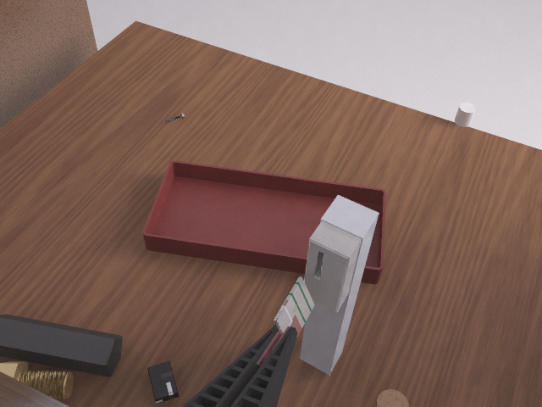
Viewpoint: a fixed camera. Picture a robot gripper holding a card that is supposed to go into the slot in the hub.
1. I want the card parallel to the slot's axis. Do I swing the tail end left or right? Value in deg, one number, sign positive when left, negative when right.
3
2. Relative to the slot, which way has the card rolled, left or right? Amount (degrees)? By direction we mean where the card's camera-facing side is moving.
left, 25°
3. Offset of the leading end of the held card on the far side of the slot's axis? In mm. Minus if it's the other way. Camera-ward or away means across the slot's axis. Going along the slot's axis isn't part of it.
8
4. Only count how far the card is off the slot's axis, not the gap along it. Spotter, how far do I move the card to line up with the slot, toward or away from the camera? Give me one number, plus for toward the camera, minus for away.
+8 mm
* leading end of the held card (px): (307, 290)
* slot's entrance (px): (318, 265)
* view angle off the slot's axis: 56°
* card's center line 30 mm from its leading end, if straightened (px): (281, 330)
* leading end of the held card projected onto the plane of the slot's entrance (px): (318, 274)
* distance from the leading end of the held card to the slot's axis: 8 mm
